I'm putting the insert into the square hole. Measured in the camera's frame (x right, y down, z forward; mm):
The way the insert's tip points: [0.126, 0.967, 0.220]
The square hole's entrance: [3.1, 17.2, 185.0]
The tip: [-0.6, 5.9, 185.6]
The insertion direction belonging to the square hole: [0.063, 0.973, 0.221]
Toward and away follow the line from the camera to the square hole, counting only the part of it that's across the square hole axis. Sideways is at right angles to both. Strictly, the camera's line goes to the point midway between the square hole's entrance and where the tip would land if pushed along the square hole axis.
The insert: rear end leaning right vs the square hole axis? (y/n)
No

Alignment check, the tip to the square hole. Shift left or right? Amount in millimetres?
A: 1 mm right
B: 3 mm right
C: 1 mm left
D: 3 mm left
B

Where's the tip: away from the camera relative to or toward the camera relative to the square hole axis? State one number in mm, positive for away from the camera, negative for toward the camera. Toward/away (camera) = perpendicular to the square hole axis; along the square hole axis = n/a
+3
